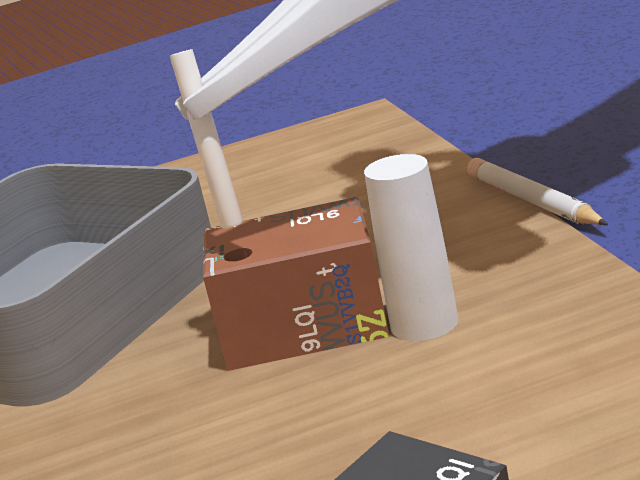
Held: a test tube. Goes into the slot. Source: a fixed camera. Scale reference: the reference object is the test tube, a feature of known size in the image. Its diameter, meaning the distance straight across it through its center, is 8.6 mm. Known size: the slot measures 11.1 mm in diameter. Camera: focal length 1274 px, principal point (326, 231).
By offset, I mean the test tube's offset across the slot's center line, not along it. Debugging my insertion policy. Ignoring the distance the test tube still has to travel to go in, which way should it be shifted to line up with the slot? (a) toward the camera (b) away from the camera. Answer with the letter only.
a

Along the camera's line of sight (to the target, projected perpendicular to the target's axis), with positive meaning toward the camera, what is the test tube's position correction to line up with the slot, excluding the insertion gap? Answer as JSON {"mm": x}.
{"mm": 1.5}

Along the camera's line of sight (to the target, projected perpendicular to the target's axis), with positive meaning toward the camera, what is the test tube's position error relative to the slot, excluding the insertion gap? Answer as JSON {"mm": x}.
{"mm": -1.5}

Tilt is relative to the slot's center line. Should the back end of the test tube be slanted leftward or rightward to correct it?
It should be slanted rightward.

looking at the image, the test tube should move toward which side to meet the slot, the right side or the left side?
the left side

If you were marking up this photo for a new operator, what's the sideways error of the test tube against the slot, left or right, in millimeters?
Right, 0.7 mm

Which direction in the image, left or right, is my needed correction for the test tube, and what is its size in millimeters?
Left, 0.7 mm

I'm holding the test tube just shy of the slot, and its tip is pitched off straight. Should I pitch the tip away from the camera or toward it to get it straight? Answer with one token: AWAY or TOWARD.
AWAY

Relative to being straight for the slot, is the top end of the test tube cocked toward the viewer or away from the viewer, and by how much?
Away from the viewer, 13°

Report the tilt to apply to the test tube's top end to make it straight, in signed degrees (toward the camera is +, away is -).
+13°
